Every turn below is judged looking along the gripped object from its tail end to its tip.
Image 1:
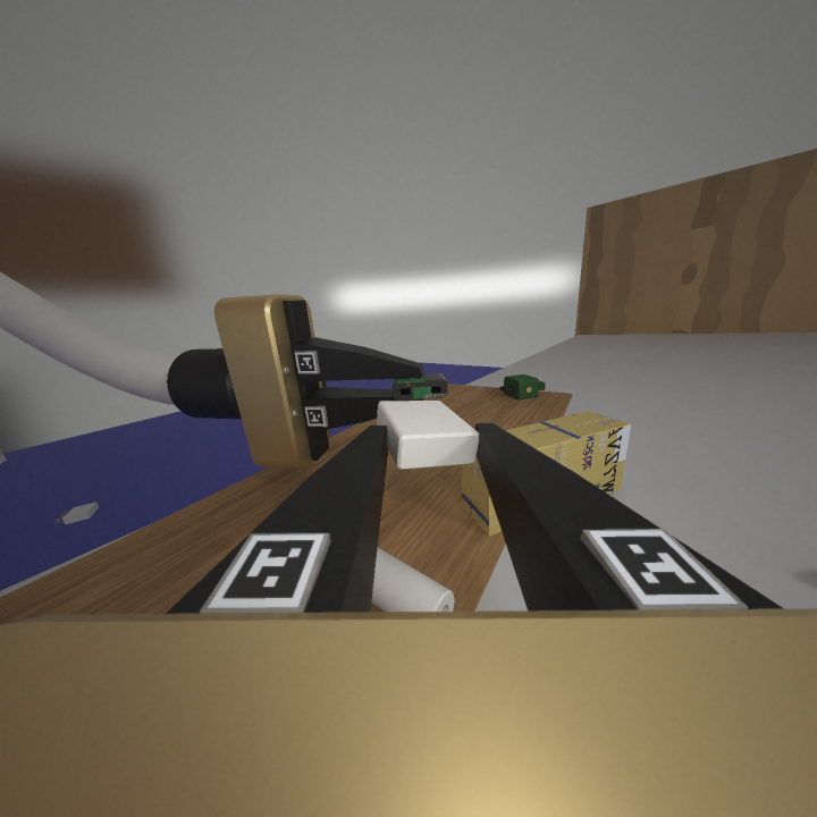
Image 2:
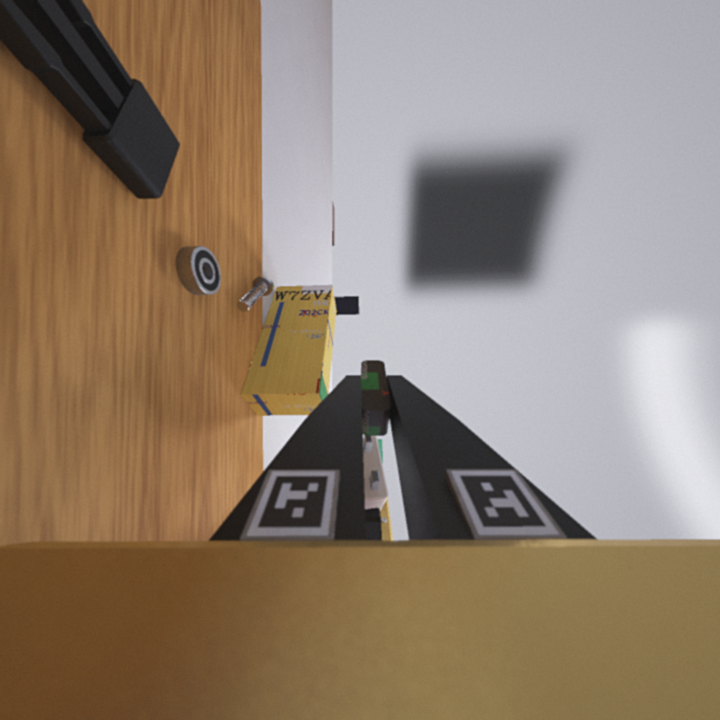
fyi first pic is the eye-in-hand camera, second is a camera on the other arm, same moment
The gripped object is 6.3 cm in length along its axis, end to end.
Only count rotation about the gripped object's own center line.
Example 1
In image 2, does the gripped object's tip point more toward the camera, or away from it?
toward
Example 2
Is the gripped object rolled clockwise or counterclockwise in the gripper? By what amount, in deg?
7 degrees clockwise
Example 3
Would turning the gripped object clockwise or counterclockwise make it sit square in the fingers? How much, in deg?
7 degrees counterclockwise
